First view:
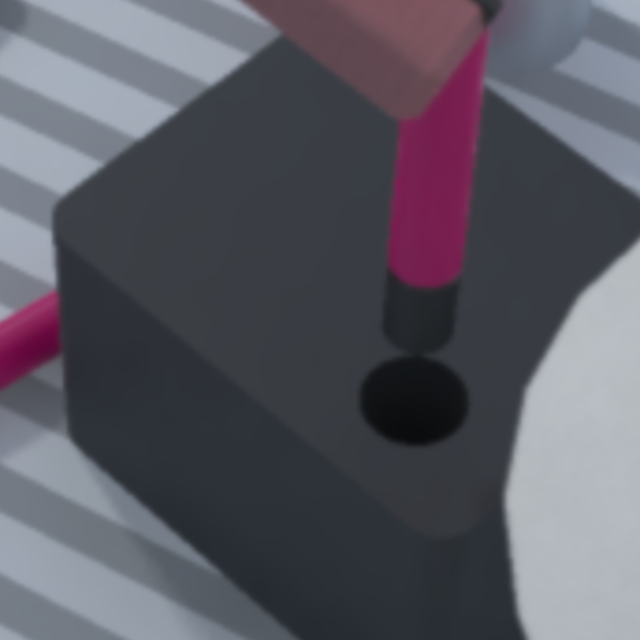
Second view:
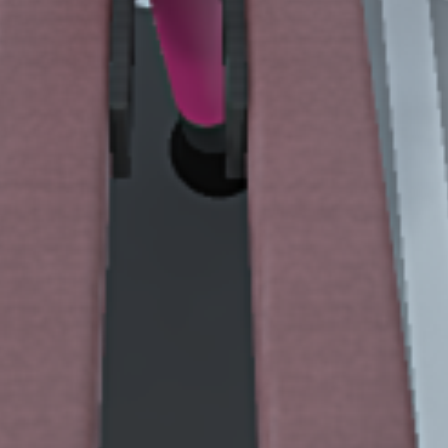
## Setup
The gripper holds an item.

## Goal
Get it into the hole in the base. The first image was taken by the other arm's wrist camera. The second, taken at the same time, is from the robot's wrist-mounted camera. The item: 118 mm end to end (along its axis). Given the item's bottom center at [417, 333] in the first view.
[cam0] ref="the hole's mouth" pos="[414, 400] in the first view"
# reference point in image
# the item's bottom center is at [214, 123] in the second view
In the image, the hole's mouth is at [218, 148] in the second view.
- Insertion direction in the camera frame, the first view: [-0.01, 0.59, 0.81]
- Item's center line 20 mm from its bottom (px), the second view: [203, 66]
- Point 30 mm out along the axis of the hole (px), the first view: [429, 230]
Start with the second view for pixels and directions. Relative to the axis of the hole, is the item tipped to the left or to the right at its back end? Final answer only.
Left
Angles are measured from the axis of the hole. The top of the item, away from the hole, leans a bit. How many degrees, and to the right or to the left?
5° to the left
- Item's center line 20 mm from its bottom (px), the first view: [430, 204]
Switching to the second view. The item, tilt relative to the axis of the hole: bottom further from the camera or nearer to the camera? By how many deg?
2° further
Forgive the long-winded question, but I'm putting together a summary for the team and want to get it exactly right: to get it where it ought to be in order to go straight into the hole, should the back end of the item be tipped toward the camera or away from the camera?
Away
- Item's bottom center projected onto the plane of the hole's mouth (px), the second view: [213, 153]
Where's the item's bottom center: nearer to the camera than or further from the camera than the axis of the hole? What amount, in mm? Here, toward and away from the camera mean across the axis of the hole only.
0.7 mm nearer
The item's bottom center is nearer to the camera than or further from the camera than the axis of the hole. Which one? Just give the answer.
Nearer
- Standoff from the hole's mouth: 11.1 mm
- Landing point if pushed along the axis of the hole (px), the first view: [411, 393]
